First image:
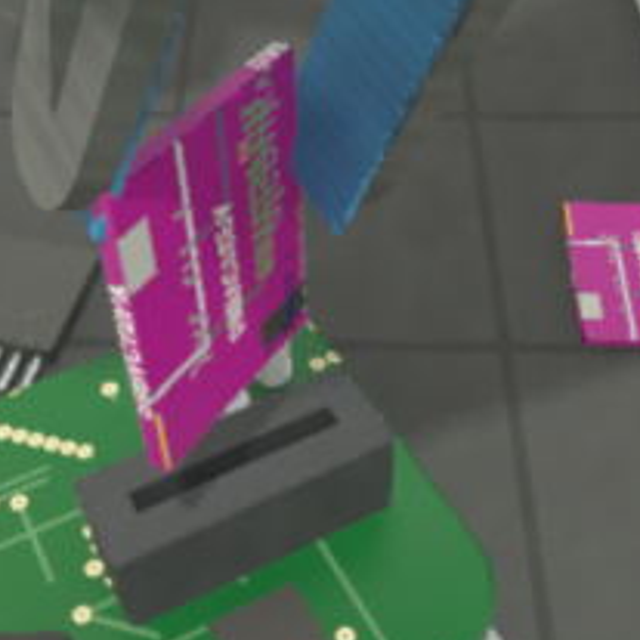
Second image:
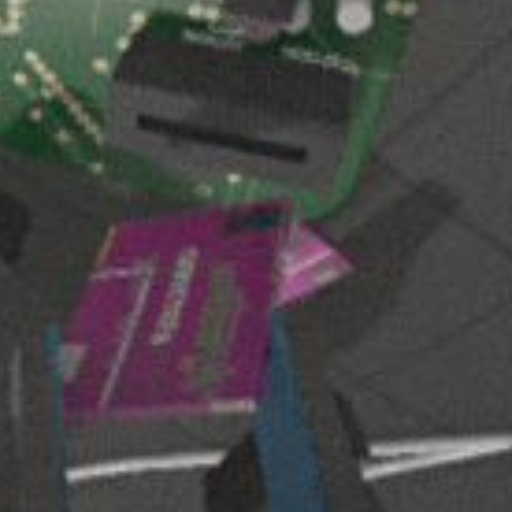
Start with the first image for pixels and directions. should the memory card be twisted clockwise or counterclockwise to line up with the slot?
clockwise

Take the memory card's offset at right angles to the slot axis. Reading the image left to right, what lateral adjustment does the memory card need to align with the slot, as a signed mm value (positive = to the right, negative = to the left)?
-0.7 mm

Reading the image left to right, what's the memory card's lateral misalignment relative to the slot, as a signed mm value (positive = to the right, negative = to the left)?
+0.7 mm

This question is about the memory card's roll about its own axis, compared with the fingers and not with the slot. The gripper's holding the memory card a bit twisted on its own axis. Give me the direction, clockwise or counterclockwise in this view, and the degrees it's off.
Counterclockwise, 26°

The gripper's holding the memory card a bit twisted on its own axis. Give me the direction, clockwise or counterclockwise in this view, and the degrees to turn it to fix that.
Clockwise, 26°

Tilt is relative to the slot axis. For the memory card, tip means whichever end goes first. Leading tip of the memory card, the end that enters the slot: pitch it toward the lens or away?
Away

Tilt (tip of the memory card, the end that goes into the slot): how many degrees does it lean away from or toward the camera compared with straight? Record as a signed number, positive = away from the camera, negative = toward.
-3°

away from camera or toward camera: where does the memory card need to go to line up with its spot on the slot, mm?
away from camera, 1.9 mm
